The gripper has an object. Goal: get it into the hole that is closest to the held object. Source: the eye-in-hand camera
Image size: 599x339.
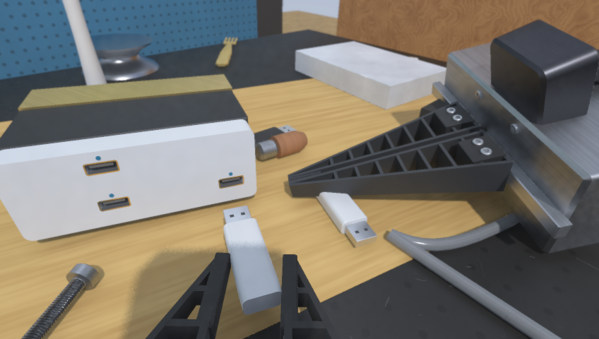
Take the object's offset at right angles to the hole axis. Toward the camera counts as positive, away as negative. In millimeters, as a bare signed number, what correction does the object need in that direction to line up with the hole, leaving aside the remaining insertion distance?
2
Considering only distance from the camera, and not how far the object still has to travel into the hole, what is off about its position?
It is too far from the camera
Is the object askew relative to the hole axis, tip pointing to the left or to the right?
Right
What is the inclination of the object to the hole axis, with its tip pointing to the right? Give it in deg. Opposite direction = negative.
2
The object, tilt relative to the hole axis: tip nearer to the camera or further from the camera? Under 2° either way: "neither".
neither
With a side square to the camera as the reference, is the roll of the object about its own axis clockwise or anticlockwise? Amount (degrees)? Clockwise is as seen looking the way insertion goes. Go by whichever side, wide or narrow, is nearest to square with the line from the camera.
Clockwise, 8°
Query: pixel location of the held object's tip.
[235, 210]
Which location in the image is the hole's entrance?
[231, 181]
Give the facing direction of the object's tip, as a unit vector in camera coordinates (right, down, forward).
[-0.34, -0.53, 0.78]
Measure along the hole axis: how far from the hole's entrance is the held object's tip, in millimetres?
21 mm
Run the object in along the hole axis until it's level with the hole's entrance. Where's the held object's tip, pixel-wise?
[226, 186]
